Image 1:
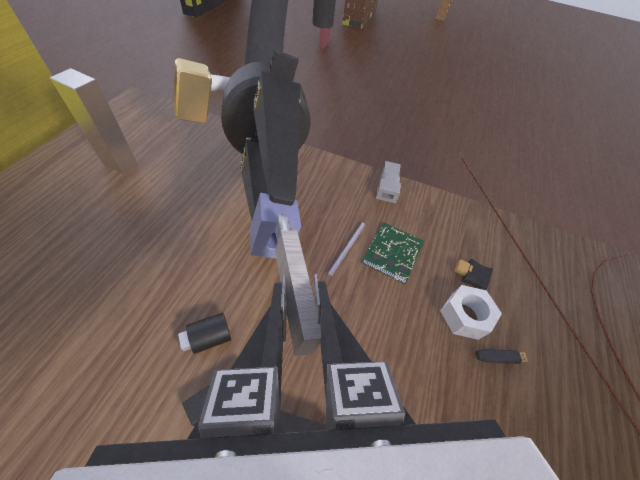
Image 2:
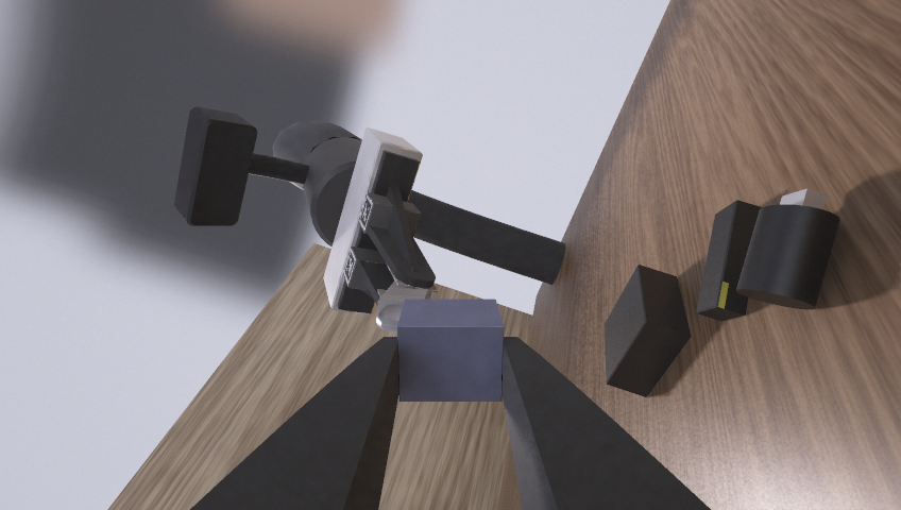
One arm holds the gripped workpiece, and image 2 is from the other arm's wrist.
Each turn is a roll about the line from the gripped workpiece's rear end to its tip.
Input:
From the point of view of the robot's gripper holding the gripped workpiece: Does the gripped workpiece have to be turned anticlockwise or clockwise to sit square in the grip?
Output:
anticlockwise
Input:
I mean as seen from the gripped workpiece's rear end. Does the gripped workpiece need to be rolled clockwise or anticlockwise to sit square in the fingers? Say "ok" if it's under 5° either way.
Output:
anticlockwise
